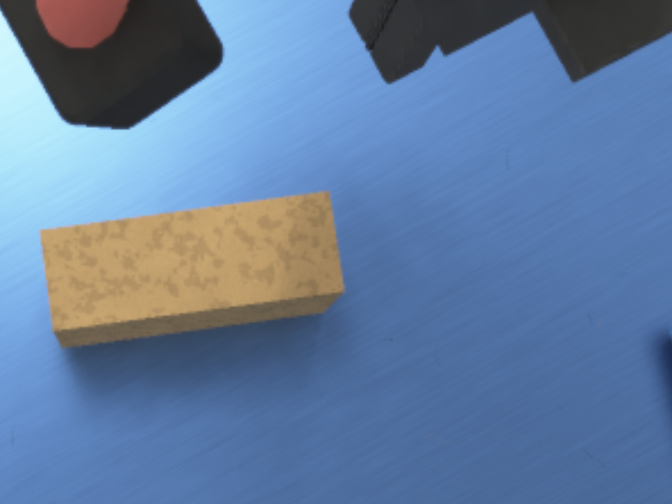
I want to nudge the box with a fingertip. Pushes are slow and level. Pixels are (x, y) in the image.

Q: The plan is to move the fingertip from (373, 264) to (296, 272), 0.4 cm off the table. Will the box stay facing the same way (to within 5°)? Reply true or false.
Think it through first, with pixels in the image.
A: In the image, it goes mostly left.
The center of mass is at (188, 273). Projected to the push's height, it's at (186, 283).
The push's line passes through the center of mass.
Pushing left, through the center of mass, slides it with almost no turn.
Answer: true
